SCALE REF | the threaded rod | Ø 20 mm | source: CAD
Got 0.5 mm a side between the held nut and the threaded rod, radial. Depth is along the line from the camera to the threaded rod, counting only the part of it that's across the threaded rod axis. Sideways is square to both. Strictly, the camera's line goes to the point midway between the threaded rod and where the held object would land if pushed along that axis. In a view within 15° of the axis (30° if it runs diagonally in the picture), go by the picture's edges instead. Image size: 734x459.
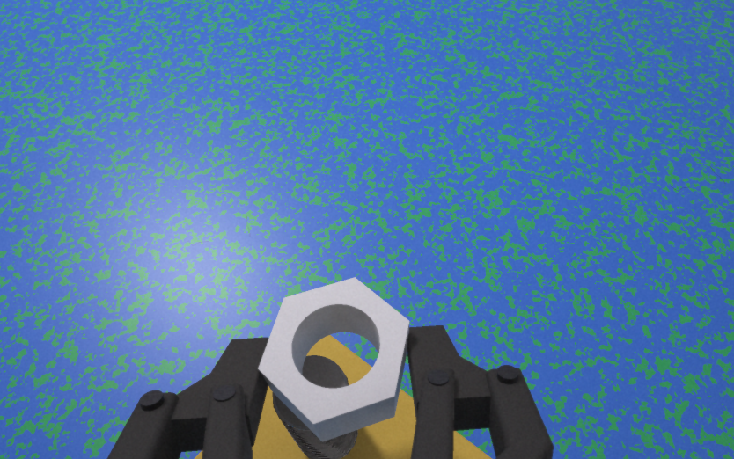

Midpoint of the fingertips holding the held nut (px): [339, 346]
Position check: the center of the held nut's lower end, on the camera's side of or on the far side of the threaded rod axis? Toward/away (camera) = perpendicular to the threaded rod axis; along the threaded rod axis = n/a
Far side
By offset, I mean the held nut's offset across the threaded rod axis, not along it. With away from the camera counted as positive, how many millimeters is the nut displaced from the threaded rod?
2 mm
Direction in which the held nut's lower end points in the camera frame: [0.00, 0.58, 0.81]
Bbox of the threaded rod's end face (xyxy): [275, 356, 345, 427]
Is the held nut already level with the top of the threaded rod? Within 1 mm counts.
Yes
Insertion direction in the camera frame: [0.00, 0.58, 0.81]
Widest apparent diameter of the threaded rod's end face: 74 px
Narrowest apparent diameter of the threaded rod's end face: 67 px
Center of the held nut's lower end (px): [342, 369]
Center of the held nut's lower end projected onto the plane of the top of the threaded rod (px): [342, 369]
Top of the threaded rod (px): [310, 390]
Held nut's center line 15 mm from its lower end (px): [336, 347]
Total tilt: 0°
